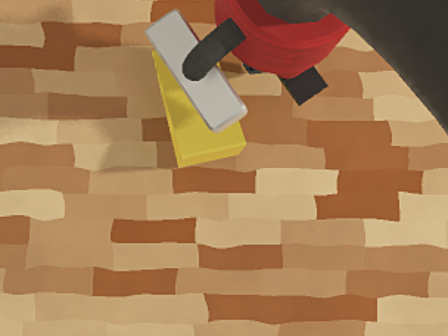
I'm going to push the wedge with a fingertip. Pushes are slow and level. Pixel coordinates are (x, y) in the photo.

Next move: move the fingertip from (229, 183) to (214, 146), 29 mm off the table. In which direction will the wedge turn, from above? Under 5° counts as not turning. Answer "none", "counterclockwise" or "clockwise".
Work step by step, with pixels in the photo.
In the photo, it goes mostly up.
The center of mass is at (200, 115).
The push's line passes through the center of mass.
Pushing up, through the center of mass, slides it with almost no turn.
Answer: none
